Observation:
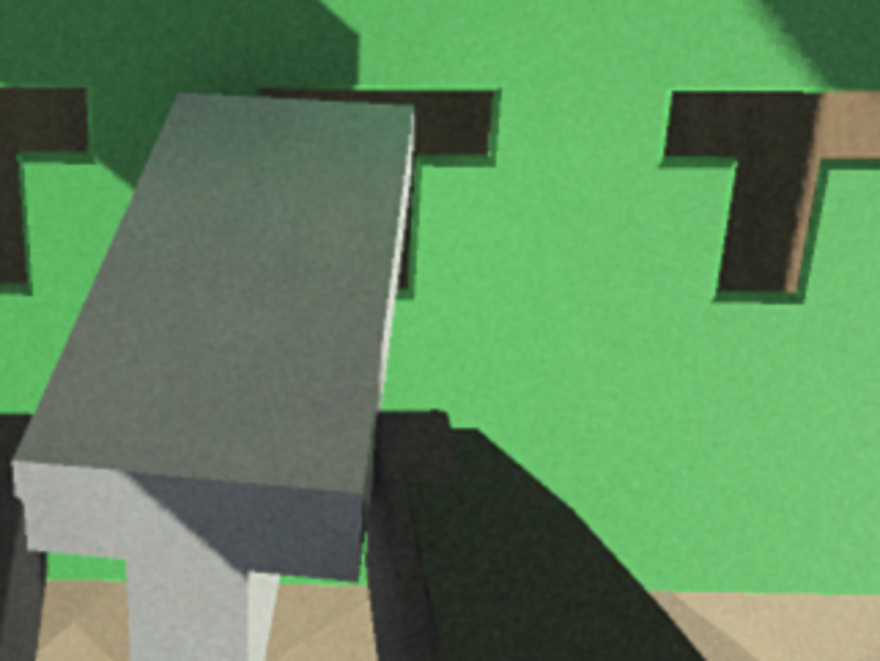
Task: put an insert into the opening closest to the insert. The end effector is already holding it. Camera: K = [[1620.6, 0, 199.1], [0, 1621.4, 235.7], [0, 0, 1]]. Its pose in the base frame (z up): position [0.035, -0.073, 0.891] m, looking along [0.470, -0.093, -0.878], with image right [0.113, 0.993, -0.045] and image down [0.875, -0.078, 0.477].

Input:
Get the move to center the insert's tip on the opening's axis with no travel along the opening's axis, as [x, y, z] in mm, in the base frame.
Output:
[1.7, 9.3, 0.0]

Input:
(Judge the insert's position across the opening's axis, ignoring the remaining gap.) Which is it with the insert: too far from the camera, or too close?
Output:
Too close to the camera, 1.5 mm.

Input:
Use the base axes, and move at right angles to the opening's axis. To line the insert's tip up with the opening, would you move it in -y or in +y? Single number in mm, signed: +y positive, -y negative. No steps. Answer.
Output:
9.3

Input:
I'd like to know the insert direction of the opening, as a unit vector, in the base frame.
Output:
[0.00, 0.00, -1.00]

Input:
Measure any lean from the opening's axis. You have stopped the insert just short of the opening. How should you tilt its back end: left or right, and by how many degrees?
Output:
Right, 7°

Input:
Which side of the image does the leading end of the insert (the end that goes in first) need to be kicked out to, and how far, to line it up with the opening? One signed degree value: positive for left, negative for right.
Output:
7°

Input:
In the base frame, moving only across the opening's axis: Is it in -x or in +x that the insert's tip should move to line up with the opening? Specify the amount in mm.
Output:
+x, 1.7 mm
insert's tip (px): (293, 204)
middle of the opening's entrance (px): (372, 196)
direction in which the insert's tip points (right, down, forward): [0.17, -0.47, 0.86]
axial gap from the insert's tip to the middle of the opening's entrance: 3.7 mm
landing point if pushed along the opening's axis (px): (293, 190)
